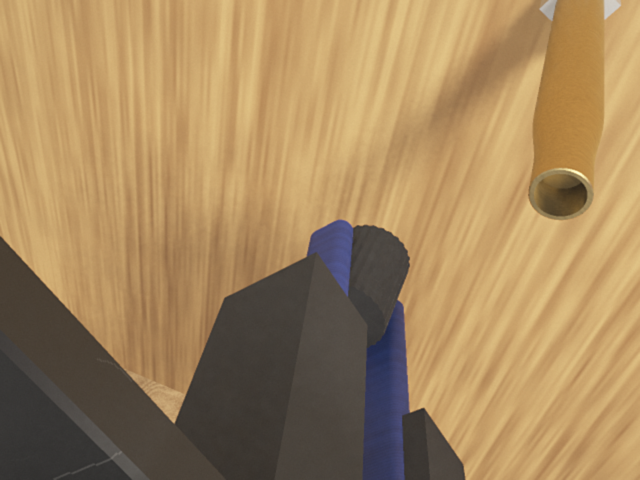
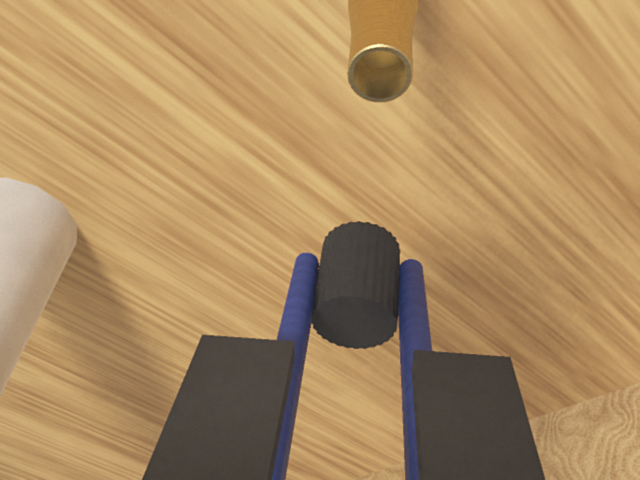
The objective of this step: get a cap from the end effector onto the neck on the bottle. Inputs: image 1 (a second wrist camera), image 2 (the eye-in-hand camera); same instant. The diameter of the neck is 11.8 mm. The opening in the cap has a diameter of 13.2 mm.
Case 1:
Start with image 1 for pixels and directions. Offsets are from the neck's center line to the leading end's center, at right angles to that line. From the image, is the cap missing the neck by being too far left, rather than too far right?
Yes

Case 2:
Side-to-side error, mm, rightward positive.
-32.7 mm

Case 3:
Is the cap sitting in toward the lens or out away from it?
out

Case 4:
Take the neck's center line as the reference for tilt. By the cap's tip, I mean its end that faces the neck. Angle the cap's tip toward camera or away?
toward
